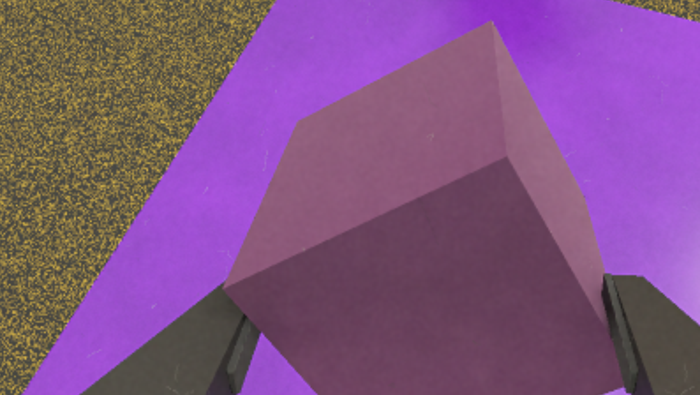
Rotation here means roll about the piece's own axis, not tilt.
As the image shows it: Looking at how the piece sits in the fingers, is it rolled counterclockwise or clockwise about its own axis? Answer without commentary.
counterclockwise
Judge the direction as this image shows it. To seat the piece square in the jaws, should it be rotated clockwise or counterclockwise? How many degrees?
28° clockwise
